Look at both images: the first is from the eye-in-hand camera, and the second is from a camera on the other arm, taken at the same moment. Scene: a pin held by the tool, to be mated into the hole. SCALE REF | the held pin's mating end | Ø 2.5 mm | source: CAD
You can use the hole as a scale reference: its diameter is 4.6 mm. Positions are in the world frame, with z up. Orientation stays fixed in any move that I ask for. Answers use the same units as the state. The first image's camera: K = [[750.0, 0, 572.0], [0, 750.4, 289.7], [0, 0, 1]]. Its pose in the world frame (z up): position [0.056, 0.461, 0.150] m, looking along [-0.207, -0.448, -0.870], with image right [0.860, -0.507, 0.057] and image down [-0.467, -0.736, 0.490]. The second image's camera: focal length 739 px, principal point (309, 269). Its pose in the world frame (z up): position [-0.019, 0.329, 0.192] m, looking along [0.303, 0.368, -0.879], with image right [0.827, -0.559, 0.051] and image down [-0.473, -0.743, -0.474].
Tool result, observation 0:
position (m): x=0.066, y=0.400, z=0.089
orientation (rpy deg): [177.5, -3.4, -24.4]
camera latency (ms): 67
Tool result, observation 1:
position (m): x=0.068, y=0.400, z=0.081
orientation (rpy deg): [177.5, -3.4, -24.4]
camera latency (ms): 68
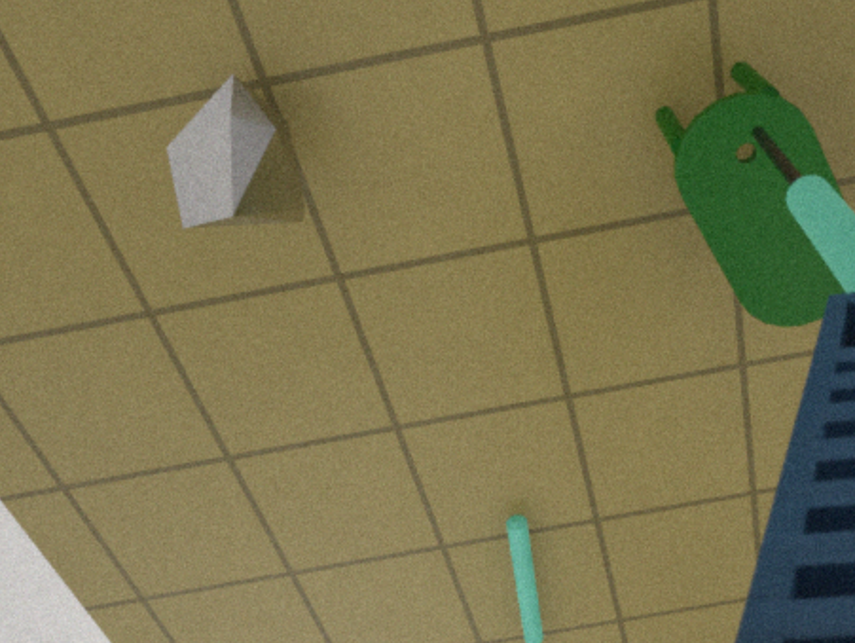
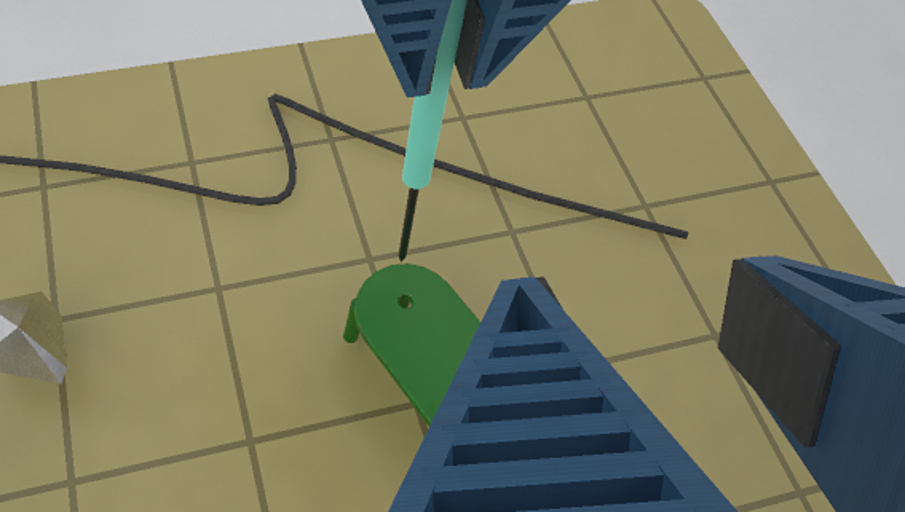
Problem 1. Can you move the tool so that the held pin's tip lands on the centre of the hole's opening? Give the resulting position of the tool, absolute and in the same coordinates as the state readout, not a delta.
x=0.065, y=0.391, z=0.072

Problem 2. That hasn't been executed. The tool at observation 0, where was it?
x=0.066, y=0.400, z=0.089

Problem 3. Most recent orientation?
[177.5, -3.4, -24.4]
